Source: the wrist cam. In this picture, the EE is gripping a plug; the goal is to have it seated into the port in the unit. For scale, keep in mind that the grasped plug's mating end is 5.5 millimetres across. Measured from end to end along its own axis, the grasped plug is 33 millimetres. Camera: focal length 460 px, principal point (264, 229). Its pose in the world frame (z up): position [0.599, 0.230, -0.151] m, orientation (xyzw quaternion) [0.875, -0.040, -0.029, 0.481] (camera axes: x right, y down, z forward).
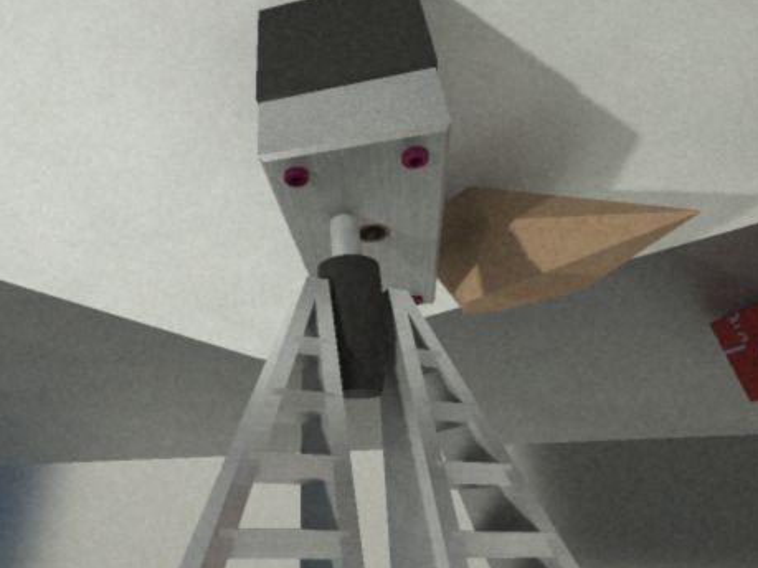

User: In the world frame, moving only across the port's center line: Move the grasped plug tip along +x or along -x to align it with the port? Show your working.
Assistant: Move right ≈ 5.2 mm, along [0.99, 0.13, 0.00]
Move to the far side ≈ 7.1 mm, along [0.13, -0.99, 0.00]
x: 5.2 × 0.99 + 7.1 × 0.13 = 6.1 mm
So: +x
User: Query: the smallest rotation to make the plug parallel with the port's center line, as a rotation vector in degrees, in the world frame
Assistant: [-1, 0, 0]
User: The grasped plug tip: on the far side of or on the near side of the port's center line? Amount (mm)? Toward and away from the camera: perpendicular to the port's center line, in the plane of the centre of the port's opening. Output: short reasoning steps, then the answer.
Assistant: Tip at (343, 218), port at (371, 233)
Gap along the axis ≈ 0.2 mm
Pushed straight in, it lands at (343, 217)
Its miss has a component of 18.8 px to the near side
Scale that way ≈ 2.63 px/mm
Offset = 18.8 / 2.63 = 7.1 mm
So: Near side, 7.1 mm
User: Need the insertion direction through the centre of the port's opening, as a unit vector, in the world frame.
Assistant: [0.00, 0.00, -1.00]
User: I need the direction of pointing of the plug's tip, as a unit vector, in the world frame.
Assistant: [0.01, 0.02, -1.00]
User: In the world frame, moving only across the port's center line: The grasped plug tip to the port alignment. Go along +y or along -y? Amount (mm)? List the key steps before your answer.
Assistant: Move right ≈ 5.2 mm, along [0.99, 0.13, 0.00]
Move to the far side ≈ 7.1 mm, along [0.13, -0.99, 0.00]
y: 5.2 × 0.13 + 7.1 × -0.99 = -6.4 mm
So: -y, 6.4 mm
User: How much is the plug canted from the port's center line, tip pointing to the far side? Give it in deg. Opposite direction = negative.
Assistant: -1
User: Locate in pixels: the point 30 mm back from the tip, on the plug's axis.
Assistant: (356, 372)
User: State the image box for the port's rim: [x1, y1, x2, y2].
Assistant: [357, 226, 386, 240]
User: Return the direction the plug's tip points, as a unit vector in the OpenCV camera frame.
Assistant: [0.02, -0.86, 0.52]
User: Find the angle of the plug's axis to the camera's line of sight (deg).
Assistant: 58°
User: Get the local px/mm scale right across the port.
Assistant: 4.9
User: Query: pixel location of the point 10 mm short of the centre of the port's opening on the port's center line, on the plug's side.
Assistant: (377, 276)
